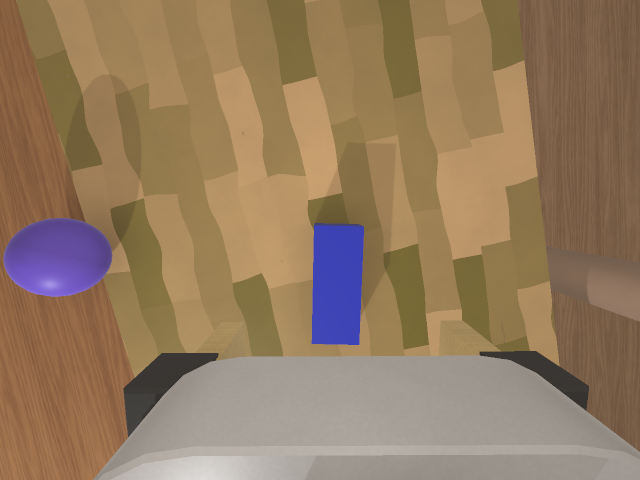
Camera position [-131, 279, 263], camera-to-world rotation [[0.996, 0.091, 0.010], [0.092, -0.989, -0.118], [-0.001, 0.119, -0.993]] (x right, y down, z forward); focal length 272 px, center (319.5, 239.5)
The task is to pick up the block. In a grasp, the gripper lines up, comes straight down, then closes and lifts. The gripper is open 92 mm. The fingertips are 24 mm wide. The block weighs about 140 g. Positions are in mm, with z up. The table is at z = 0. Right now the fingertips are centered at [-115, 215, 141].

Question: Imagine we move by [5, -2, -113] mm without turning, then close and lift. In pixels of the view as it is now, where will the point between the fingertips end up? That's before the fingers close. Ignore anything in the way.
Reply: [337, 283]

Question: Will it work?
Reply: Yes

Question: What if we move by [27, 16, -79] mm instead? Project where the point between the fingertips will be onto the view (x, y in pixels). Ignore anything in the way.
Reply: [371, 276]

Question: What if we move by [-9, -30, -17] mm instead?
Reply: [317, 379]

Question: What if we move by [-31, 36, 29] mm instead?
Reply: [272, 283]

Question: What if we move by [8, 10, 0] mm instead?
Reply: [361, 327]

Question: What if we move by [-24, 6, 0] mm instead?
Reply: [292, 327]

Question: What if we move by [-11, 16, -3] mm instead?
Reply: [321, 308]

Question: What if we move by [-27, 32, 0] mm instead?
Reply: [290, 273]
